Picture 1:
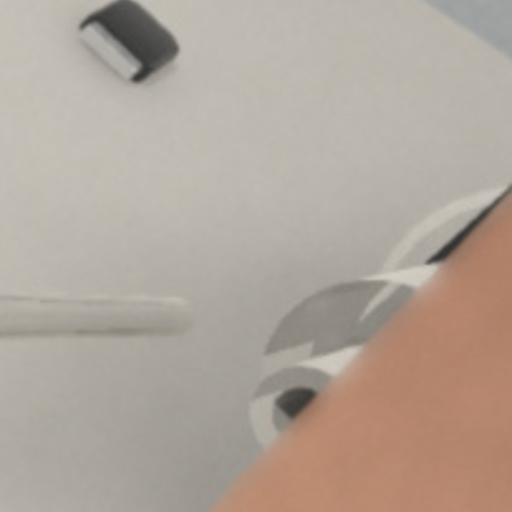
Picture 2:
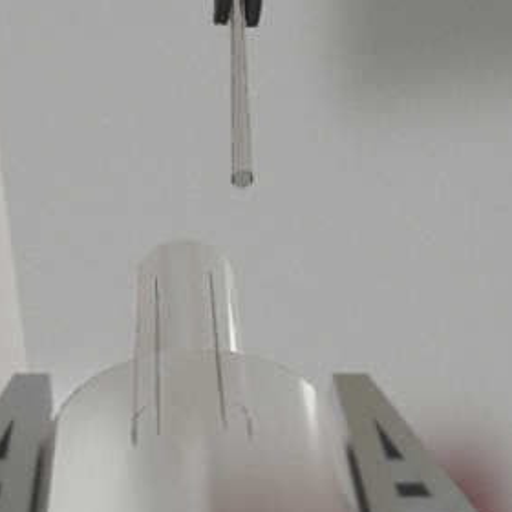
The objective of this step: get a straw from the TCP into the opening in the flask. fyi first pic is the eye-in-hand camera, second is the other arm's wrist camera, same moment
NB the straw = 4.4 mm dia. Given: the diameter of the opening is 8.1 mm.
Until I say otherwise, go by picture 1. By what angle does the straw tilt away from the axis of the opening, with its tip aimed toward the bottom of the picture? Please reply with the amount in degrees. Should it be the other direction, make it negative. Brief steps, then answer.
Tip at (176,317)
30 mm back along its center line: (73,316)
If it were straight, that would be at (68,340)
The difference has a component of 20.3 px toward the top of the picture
At about 10.03 px/mm, that's 20.3 / 10.03 = 2.0 mm
Its back end leans asin(2.0 / 30) = 4° that way, so its tip points toward the bottom of the picture
=> 4

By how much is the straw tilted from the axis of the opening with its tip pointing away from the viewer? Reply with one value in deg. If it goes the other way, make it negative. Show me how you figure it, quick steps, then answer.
Tip at (176,317)
30 mm back along its center line: (73,316)
If it were straight, that would be at (68,340)
The difference has a component of 12.4 px toward the viewer
At about 9.54 px/mm, that's 12.4 / 9.54 = 1.3 mm
Its back end leans asin(1.3 / 30) = 2° that way, so its tip points away from the viewer
=> 2

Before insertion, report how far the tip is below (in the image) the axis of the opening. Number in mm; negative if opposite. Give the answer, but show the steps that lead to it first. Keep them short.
Tip at (176,317), opening at (302,416)
Gap along the axis ≈ 51.0 mm
Pushed straight in, it lands at (309,288)
Its miss has a component of 119.8 px toward the top of the picture
Scale that way ≈ 7.33 px/mm
Offset = 119.8 / 7.33 = 16.3 mm
=> -16.3

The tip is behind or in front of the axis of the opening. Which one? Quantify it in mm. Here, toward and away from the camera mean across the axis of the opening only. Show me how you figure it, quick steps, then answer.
Picture 1: tip at (176,317), opening at (302,416)
Picture 2: tip at (242,178), opening at (184,281)
Let g be the gap along the axis, d the offset away from picture 1's camera, and s the offset downward in picture 1
s ≈ -16.3 mm
In picture 1 it looks 7.4 mm out along the axis: 0.31 g + 0.95 d + 0.1 s = 7.4
In picture 2 it looks 19.3 mm out along the axis: 0.58 g - 0.3 d + 0.76 s = 19.3
Solving: g = 51.0 mm, d = -7.1 mm
=> 7.1 mm in front
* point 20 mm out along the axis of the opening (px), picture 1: (255,435)
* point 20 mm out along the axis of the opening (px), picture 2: (180,208)
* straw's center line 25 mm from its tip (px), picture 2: (240,126)
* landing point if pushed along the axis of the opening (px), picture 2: (268,344)

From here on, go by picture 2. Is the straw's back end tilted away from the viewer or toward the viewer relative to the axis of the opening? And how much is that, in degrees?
3 degrees away

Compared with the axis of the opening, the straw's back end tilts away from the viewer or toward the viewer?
away
